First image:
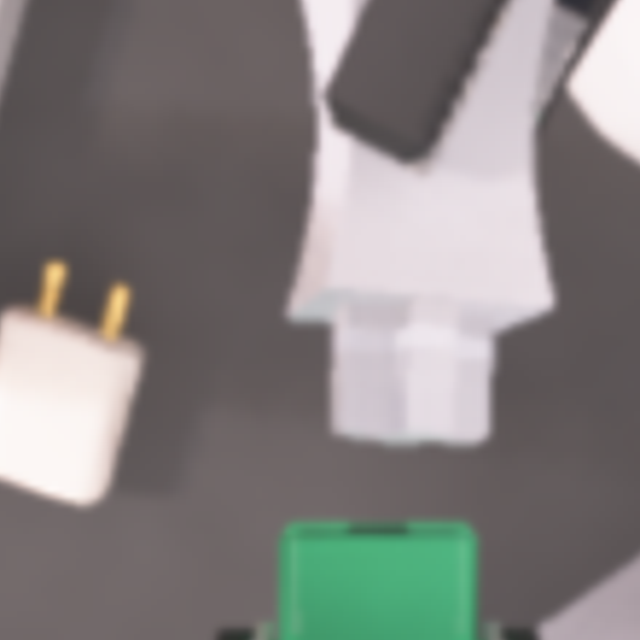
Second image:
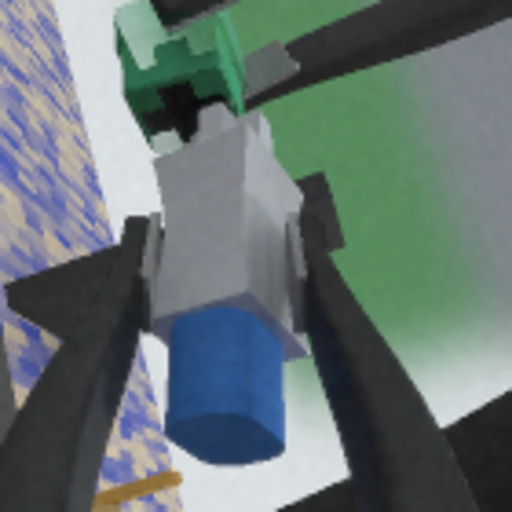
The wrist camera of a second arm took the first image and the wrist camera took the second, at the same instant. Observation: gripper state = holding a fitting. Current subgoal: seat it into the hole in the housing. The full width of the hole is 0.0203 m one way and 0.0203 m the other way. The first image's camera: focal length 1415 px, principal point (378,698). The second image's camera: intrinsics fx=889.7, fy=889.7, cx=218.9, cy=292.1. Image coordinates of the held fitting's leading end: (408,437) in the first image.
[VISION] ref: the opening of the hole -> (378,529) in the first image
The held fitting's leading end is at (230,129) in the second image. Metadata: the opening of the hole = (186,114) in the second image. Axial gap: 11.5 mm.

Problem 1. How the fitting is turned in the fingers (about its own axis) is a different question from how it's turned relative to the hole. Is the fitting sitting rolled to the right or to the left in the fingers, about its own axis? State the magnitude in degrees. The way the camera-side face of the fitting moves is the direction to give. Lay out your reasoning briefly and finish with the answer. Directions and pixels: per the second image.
Across its leading end, its midline runs from (198,141) to (263,116)
Square in the fingers, that would run from (192,129) to (267,129)
So it's rolled about 30° to the left
Answer: Left, 30 deg
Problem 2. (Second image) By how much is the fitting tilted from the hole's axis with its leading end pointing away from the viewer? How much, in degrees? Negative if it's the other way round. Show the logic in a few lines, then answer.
If it were straight, the fitting would be seen about 47° from end-on
It's seen about 46° from end-on
Its back end leans 47 - 46 = 1° toward the viewer, so its leading end points away from the viewer
Answer: 1
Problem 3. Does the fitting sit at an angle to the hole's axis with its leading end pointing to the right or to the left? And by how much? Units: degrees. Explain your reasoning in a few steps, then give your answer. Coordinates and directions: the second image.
Leading end at (230,129)
50 mm back along its center line: (227,318)
If it were straight, that would be at (251,320)
The difference has a component of 23.9 px to the left
At about 5.15 px/mm, that's 23.9 / 5.15 = 4.6 mm
Its back end leans asin(4.6 / 50) = 5° that way, so its leading end points to the right
Answer: Right, 5 deg
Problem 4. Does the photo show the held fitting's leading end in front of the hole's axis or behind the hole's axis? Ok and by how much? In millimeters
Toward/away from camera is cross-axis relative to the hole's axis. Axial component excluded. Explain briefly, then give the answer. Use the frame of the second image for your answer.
The second image: leading end at (230,129), hole at (186,114)
The first image: leading end at (408,437), hole at (378,529)
Let g be the gap along the axis, d the offset away from the second image's camera, and s the offset to the right in the second image
s ≈ 9.8 mm
In the second image it looks 4.0 mm out along the axis: 0.72 g + 0.69 d - 0.02 s = 4.0
In the first image it looks 3.6 mm across the axis (right is positive): -0.98 d - 0.22 s = 3.6
Solving: g = 11.5 mm, d = -5.9 mm
Answer: In front, 5.9 mm
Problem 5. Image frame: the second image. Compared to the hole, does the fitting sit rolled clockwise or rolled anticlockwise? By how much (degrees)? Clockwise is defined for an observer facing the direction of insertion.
Anticlockwise, 14 deg
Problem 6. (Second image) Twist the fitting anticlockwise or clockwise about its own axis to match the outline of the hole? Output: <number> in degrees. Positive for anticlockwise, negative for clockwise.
-14
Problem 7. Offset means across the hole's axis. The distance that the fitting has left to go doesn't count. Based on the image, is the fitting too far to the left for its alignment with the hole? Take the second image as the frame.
No
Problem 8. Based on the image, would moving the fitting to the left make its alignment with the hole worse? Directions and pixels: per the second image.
No
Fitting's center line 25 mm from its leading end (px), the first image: (418,219)
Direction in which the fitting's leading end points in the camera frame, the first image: [-0.04, 0.99, 0.10]
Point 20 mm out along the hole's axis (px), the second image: (191,179)
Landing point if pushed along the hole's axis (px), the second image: (226,92)
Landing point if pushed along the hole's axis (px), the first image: (408,536)
